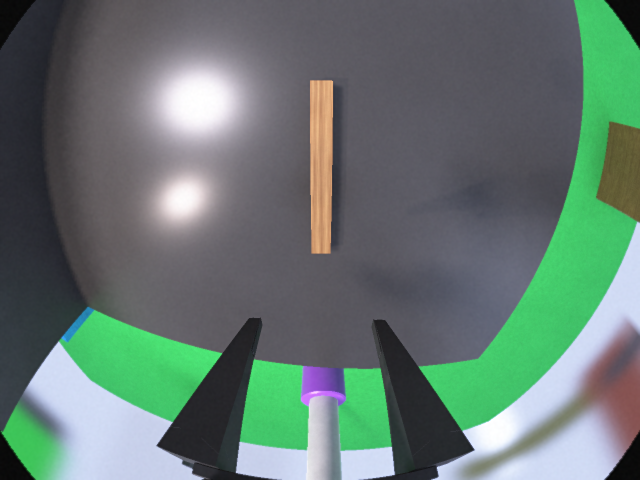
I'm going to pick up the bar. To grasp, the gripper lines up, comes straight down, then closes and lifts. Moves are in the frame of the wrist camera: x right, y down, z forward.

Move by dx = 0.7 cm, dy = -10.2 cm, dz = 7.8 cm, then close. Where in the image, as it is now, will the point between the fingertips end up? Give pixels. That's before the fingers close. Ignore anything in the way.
(325, 185)

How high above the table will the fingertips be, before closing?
0.8 cm

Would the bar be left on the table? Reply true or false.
false
